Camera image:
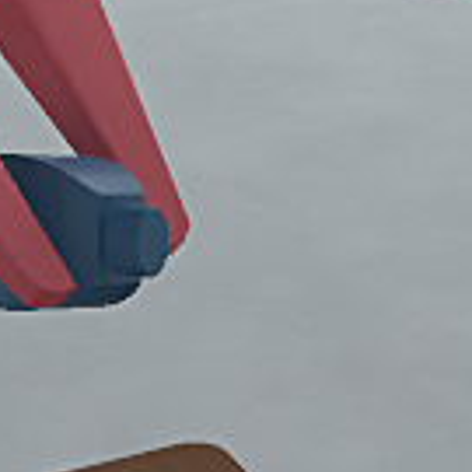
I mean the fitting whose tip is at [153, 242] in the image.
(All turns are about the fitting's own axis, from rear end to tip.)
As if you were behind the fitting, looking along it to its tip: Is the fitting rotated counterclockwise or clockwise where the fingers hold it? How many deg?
counterclockwise, 17 deg
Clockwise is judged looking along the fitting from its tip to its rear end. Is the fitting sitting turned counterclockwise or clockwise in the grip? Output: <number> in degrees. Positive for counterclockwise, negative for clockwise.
-17
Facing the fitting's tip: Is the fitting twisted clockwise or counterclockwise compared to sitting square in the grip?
clockwise
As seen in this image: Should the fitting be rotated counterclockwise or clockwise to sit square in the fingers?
counterclockwise
